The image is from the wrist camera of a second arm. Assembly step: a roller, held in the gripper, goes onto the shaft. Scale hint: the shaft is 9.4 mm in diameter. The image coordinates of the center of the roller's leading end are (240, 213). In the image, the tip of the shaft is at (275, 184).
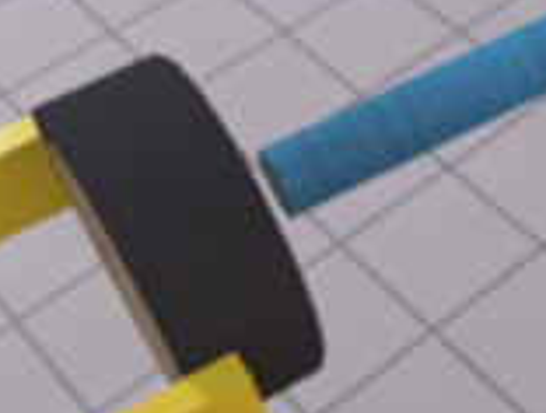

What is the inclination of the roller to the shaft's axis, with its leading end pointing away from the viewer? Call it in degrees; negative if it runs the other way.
0.8

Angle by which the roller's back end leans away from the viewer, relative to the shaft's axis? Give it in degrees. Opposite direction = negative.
-0.8

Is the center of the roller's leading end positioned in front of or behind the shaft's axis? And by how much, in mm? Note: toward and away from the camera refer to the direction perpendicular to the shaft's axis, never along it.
Unclear from this view: somewhere between 8.0 mm in front and 3.0 mm behind. A closer look or another angle would help.

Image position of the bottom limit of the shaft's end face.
(292, 219)

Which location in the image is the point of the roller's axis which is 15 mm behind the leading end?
(127, 270)

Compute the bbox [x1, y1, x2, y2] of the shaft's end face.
[257, 149, 293, 218]

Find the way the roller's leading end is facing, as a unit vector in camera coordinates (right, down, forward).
[0.84, -0.46, 0.28]

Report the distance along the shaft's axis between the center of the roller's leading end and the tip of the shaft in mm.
5.3 mm

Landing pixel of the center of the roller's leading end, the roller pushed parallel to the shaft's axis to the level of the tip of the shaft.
(278, 194)
